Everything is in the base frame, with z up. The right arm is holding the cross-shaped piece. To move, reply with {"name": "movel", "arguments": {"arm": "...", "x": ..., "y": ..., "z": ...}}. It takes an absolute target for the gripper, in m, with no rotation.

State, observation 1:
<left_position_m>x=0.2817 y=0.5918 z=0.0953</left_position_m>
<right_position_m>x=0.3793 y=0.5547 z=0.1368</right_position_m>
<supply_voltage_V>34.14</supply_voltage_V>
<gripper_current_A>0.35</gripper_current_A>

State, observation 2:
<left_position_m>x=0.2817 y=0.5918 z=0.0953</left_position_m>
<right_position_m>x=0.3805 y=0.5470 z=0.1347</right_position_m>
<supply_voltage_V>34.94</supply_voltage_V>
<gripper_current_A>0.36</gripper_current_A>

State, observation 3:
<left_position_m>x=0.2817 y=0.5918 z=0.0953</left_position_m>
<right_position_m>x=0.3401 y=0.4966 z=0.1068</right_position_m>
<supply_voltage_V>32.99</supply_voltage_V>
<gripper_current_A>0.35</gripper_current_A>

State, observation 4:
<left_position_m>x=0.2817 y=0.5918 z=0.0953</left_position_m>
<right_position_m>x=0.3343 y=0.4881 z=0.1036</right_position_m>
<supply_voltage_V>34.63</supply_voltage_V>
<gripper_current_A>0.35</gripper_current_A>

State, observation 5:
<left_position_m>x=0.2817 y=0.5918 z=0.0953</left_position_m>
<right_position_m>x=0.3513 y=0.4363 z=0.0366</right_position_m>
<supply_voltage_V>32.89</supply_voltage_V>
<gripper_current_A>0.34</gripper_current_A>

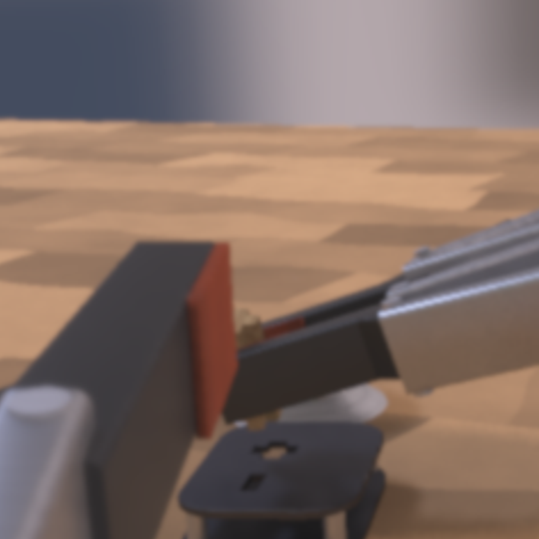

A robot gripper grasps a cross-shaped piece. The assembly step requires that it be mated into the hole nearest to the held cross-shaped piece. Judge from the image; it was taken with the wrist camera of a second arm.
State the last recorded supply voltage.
32.89 V

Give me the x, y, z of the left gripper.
x=0.2817 y=0.5918 z=0.0953

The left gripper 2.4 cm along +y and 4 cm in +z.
{"name": "movel", "arguments": {"arm": "left", "x": 0.2817, "y": 0.6158, "z": 0.1353}}
